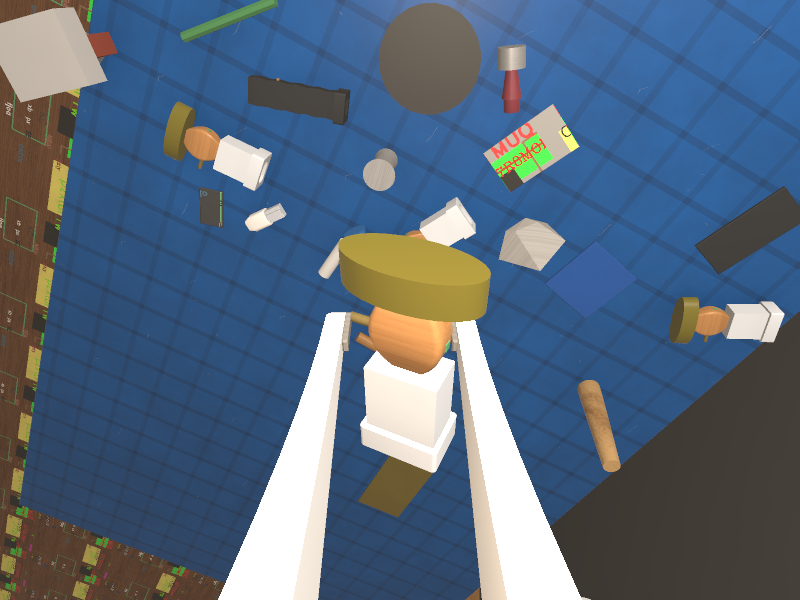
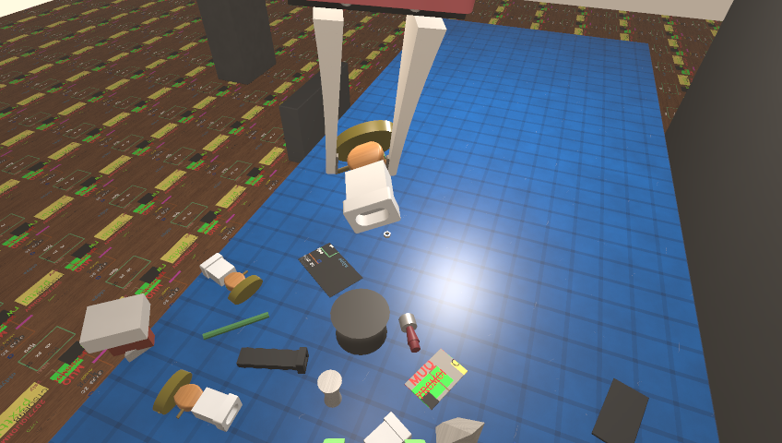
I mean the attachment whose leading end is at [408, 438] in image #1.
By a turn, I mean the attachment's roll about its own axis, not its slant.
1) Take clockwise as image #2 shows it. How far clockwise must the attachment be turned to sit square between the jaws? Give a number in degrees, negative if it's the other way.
26
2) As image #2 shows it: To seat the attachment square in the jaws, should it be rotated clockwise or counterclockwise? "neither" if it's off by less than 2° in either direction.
Clockwise
